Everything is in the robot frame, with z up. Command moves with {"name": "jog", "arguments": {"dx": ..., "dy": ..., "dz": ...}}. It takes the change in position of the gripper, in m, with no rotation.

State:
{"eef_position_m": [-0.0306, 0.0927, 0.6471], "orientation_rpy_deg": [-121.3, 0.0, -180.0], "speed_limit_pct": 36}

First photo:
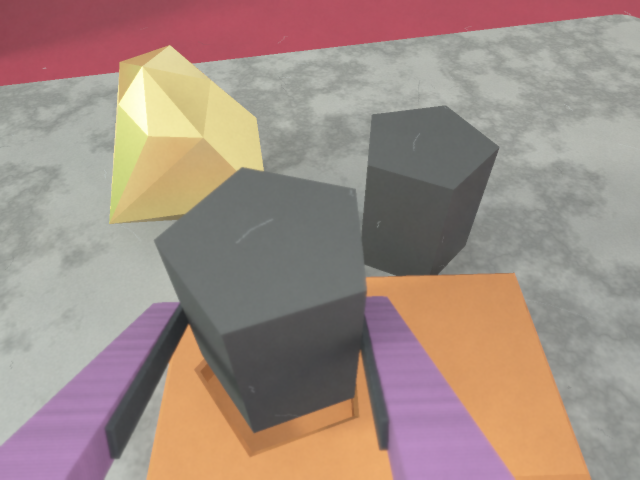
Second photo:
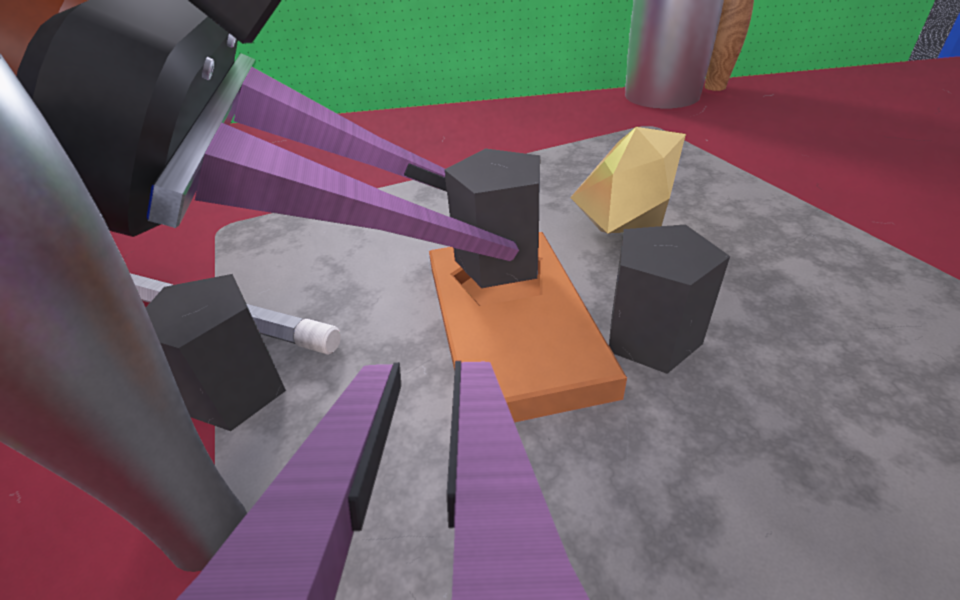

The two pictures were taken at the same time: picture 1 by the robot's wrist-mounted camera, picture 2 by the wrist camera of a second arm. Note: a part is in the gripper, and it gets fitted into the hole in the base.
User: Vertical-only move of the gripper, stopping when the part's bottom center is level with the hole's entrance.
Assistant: {"name": "jog", "arguments": {"dx": 0.0000, "dy": 0.0000, "dz": -0.0071}}

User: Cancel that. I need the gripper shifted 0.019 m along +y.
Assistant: {"name": "jog", "arguments": {"dx": 0.0000, "dy": 0.0190, "dz": 0.0000}}
